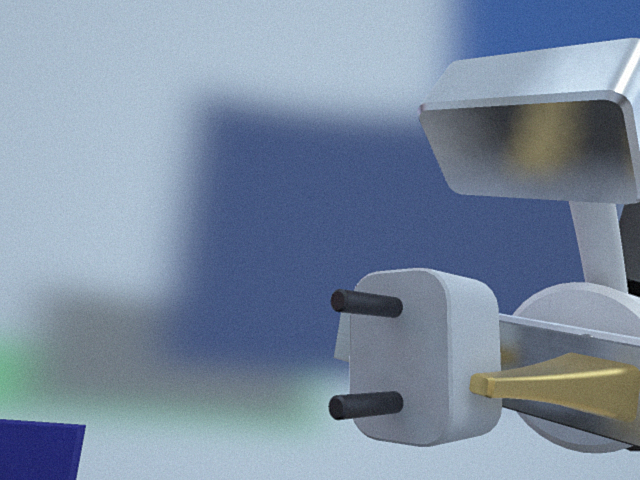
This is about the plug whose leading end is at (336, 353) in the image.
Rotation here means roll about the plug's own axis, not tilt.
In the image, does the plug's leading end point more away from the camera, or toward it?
Toward
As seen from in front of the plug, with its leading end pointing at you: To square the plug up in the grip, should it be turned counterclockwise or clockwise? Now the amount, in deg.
11° clockwise
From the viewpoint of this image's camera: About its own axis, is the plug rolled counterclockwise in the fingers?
Yes
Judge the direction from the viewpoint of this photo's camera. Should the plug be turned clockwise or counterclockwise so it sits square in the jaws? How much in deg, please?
11° clockwise
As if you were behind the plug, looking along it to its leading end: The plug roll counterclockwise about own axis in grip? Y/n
No
